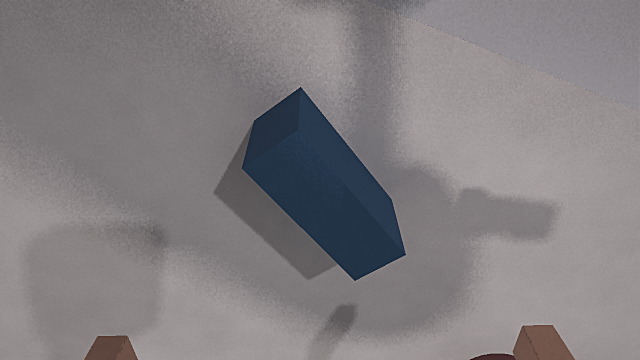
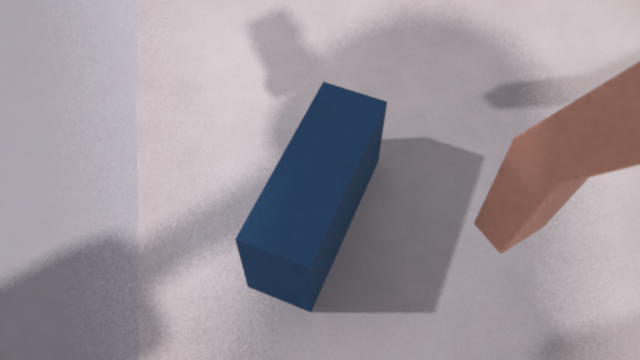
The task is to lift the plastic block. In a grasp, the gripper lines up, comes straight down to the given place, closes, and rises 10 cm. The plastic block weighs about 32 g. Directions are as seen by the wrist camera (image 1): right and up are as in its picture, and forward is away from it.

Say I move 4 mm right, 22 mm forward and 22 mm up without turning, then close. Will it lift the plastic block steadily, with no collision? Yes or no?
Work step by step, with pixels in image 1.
Open fingertips: [179, 243] and [494, 235]
Their height above the table: 40 mm
Way in: clear.
Between the pads: nothing. They close 9 mm short of it.
Answer: No
